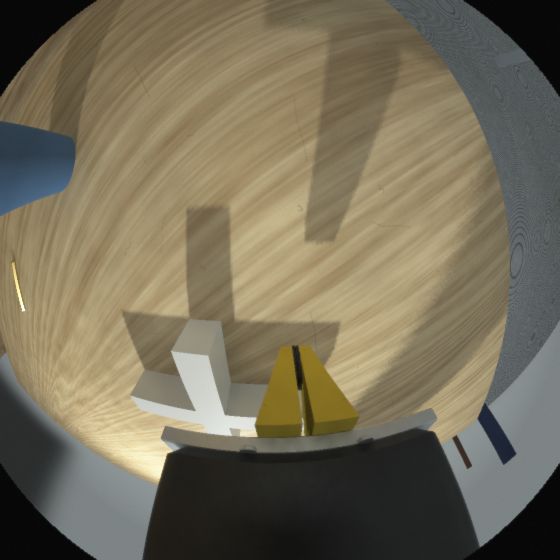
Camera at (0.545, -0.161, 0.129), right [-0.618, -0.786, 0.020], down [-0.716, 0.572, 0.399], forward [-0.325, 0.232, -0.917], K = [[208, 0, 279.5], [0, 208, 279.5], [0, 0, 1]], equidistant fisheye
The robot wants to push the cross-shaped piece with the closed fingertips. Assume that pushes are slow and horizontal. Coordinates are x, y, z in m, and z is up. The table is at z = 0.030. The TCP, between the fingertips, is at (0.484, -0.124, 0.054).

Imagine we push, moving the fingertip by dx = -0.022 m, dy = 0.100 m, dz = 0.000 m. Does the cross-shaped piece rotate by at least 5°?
No

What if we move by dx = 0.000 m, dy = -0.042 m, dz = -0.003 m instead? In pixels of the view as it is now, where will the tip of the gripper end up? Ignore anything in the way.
(366, 301)

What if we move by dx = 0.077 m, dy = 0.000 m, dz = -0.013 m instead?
(188, 223)

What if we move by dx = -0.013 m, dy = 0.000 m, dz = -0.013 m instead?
(306, 348)

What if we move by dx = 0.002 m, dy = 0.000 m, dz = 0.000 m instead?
(292, 349)

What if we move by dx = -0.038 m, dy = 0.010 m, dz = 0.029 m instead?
(325, 434)
